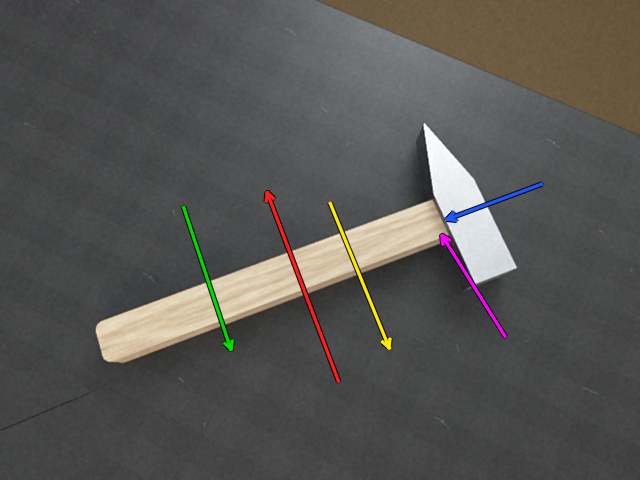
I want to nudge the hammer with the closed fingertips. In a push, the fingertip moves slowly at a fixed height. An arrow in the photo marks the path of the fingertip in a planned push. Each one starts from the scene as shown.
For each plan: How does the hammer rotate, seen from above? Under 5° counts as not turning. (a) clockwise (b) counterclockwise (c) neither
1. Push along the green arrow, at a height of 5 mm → b
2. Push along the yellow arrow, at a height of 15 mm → b
